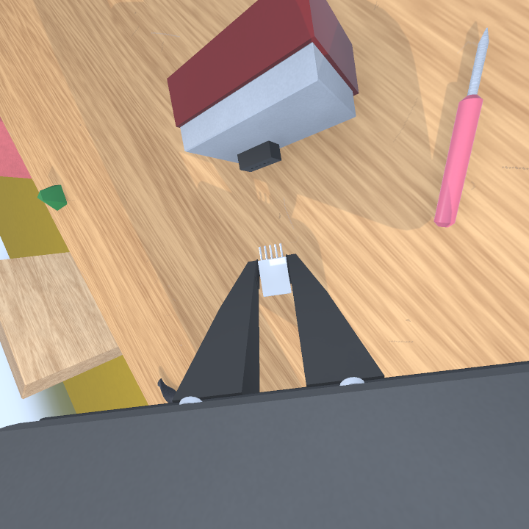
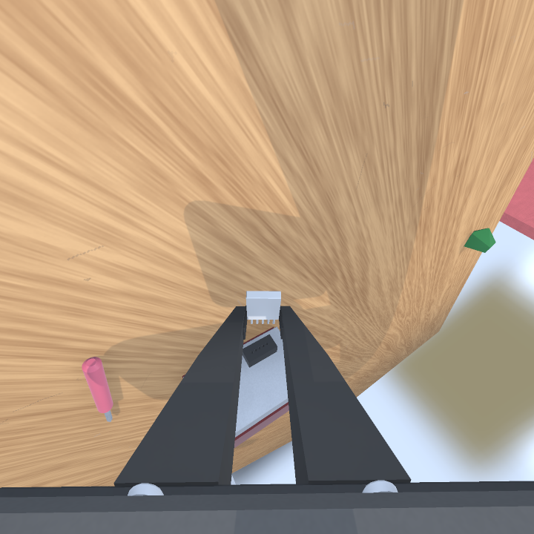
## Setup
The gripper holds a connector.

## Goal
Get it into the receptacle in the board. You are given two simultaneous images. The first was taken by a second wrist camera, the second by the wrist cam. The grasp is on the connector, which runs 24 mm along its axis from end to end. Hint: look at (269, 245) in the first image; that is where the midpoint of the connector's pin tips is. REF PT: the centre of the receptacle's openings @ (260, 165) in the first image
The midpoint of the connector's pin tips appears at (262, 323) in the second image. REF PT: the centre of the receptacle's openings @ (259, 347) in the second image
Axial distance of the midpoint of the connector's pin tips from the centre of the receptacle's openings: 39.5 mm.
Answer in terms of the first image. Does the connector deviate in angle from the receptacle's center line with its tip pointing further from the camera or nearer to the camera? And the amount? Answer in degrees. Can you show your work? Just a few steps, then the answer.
If it were straight, the connector would be seen about 91° from end-on
It's seen about 89° from end-on
Its rear end leans 91 - 89 = 2° nearer to the camera, so its tip points further from the camera
Answer: further, 2 degrees
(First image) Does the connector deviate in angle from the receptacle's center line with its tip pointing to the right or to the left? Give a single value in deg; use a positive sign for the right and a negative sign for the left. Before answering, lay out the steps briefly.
Tip at (269, 245)
20 mm back along its center line: (276, 285)
If it were straight, that would be at (276, 285)
The difference has a component of 0.5 px to the left
At about 2.04 px/mm, that's 0.5 / 2.04 = 0.2 mm
Its rear end leans asin(0.2 / 20) = 1° that way, so its tip points to the right
Answer: 1
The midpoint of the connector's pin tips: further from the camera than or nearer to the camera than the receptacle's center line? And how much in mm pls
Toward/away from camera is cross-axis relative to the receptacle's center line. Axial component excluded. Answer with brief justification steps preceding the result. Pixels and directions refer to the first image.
The first image: tip at (269, 245), receptacle at (260, 165)
The second image: tip at (262, 323), receptacle at (259, 347)
Let g be the gap along the axis, d the offset away from the first image's camera, and s the offset to the right in the first image
s ≈ -2.0 mm
In the first image it looks 36.6 mm out along the axis: 0.96 g + 0.27 d = 36.6
In the second image it looks 10.9 mm out along the axis: 0.4 g + 0.91 d + 0.07 s = 10.9
Solving: g = 39.6 mm, d = -5.3 mm
Answer: nearer, 5.3 mm
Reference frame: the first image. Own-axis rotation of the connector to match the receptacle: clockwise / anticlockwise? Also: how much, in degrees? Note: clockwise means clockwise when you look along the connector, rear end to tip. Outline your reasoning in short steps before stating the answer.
Across its tip, its midline runs from (258, 246) to (281, 243)
Matched to the receptacle, that would run from (260, 246) to (279, 243)
So it's rolled about 30° clockwise
Answer: anticlockwise, 30 degrees
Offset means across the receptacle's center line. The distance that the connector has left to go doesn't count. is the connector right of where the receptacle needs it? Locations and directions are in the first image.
no
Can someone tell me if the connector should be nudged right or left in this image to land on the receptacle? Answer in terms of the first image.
It should be nudged right.
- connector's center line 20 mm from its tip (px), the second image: (263, 300)
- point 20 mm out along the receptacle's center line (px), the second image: (259, 332)
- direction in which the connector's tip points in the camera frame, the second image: [-0.02, 0.64, 0.77]
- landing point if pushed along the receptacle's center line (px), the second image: (262, 356)
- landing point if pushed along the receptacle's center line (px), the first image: (255, 162)
